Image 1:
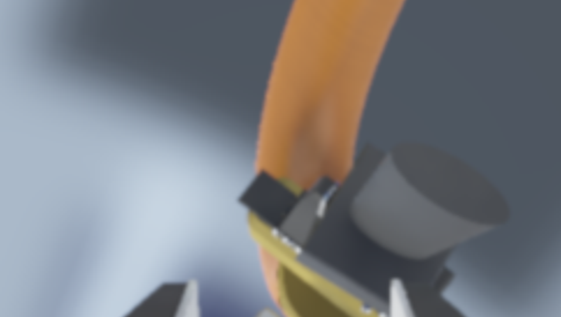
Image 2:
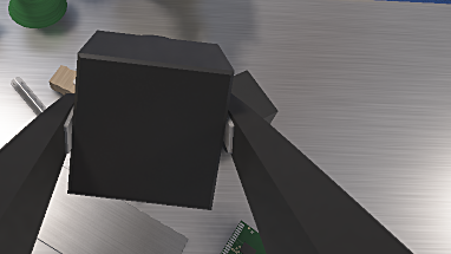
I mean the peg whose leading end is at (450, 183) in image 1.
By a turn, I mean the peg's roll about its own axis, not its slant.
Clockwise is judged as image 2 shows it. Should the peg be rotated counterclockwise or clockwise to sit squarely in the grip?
Counterclockwise

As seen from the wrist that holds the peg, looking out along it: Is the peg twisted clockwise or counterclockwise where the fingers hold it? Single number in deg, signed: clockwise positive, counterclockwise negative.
6

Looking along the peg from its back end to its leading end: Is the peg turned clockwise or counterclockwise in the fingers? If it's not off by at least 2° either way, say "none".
Clockwise

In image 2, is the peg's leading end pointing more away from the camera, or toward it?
Away

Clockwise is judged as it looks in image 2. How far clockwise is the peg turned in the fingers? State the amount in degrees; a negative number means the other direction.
6
